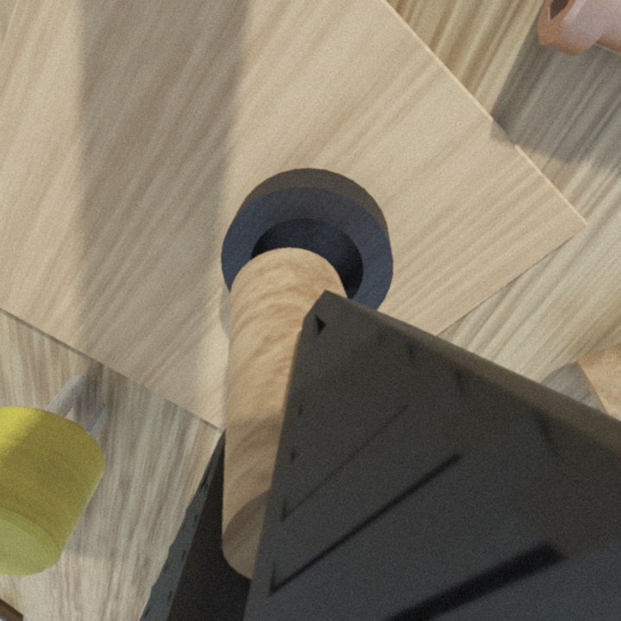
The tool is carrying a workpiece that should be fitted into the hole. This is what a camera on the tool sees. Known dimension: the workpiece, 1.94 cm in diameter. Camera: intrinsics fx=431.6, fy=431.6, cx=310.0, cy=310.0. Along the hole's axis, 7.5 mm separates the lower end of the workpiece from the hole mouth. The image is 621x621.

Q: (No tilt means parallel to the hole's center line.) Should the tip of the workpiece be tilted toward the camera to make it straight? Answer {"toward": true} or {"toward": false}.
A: {"toward": true}
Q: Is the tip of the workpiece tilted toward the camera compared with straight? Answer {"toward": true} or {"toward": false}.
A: {"toward": false}
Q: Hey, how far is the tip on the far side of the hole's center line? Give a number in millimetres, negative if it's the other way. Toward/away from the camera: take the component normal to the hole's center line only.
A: 2
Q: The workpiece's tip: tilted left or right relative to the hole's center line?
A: left
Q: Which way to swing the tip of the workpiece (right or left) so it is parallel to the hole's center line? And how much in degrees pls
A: right, 12 deg
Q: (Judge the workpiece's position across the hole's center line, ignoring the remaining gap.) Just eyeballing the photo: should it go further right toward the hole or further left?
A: It should go further right.
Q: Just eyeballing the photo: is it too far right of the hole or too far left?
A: It's too far left.
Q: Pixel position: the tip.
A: (287,299)
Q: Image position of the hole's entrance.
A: (306,271)
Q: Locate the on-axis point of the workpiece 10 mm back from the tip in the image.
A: (293,333)
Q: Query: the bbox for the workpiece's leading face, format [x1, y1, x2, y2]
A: [230, 248, 342, 343]
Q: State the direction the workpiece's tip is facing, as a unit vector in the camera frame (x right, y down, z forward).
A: [-0.14, -0.55, 0.82]
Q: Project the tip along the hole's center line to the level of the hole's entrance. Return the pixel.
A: (292,276)
